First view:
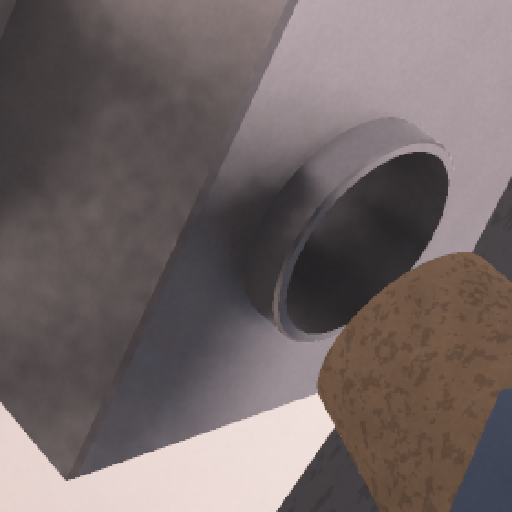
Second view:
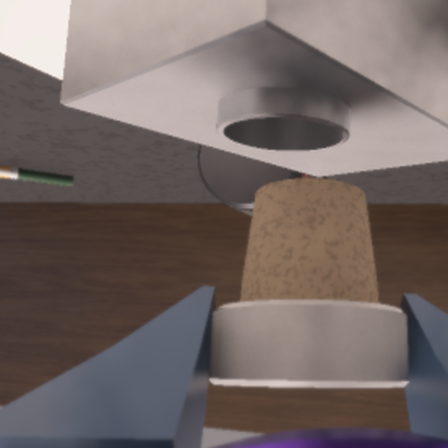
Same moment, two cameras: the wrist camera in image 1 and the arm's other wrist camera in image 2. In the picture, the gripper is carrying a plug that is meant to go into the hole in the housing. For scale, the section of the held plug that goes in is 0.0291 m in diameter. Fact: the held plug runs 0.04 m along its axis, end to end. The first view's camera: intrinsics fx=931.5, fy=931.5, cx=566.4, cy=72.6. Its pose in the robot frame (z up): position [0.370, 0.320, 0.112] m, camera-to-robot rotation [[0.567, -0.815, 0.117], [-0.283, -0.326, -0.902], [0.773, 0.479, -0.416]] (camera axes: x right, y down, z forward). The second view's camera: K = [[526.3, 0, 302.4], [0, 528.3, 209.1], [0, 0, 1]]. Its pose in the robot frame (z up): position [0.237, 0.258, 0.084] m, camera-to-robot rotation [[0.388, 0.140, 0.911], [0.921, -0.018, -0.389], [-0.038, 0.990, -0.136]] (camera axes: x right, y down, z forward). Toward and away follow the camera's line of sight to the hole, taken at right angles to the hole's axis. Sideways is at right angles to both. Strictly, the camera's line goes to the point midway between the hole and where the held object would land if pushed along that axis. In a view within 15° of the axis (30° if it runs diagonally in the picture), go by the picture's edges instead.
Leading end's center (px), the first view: (409, 332)
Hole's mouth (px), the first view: (373, 243)
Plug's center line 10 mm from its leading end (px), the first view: (458, 392)
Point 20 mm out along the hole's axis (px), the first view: (480, 329)
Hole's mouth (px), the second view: (283, 136)
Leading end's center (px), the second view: (310, 197)
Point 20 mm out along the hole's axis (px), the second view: (279, 217)
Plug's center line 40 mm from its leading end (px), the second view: (308, 382)
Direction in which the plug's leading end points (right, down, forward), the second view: [0.01, -0.96, 0.30]
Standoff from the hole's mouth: 16.1 mm
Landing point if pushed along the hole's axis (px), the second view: (312, 128)
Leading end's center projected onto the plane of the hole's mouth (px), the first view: (320, 257)
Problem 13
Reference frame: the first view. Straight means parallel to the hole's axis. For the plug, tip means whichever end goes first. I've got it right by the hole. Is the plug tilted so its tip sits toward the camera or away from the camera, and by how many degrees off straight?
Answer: Tip away from the camera, 3.4°
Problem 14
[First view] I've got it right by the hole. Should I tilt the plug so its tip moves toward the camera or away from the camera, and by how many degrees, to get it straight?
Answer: Tip toward the camera, 3.4°
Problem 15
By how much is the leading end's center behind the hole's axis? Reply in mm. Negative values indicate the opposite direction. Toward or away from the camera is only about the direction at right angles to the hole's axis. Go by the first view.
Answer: -8.5
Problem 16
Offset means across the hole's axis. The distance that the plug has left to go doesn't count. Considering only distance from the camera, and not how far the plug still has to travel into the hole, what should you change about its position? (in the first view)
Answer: Move it farther from the camera
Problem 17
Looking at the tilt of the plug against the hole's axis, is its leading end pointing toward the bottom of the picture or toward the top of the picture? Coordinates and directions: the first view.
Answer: Up
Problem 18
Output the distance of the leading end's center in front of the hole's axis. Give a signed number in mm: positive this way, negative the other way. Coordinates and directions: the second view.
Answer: +7.5
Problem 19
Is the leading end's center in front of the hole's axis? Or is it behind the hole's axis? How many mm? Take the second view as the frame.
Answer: In front, 7.5 mm
